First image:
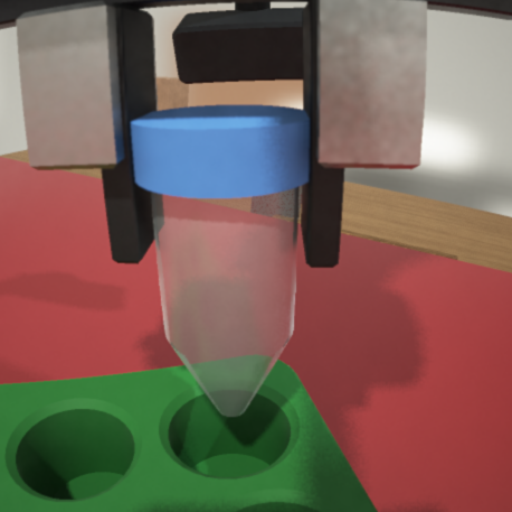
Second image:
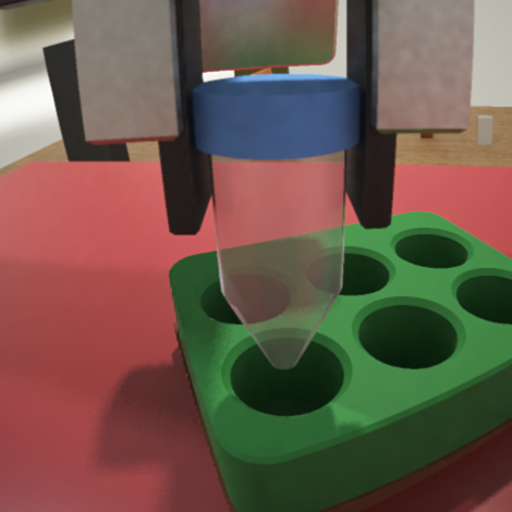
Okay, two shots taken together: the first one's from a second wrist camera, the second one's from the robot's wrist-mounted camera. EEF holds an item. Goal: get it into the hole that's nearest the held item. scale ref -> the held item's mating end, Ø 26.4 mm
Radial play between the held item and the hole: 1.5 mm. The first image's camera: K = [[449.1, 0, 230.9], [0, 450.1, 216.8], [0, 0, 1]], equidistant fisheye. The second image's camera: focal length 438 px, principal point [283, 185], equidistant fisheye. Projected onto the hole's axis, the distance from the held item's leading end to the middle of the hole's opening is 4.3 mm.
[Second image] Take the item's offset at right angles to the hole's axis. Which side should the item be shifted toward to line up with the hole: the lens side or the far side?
the far side

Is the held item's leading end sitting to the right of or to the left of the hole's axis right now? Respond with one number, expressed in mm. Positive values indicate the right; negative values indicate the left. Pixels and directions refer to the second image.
-0.6

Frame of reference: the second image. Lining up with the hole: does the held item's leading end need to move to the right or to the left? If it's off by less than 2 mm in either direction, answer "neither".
neither
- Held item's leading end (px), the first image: [231, 407]
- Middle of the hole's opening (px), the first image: [229, 424]
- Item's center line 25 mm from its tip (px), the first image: [228, 319]
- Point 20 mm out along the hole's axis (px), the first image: [226, 359]
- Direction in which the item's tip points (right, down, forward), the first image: [0.02, 0.94, 0.35]
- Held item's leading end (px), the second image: [284, 360]
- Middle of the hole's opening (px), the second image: [286, 368]
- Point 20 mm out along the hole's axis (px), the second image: [285, 306]
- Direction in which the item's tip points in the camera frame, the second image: [0.02, 0.94, 0.35]
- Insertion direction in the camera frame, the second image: [0.02, 0.94, 0.35]
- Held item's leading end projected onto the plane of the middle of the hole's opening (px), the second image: [284, 372]
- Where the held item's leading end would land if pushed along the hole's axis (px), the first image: [232, 419]
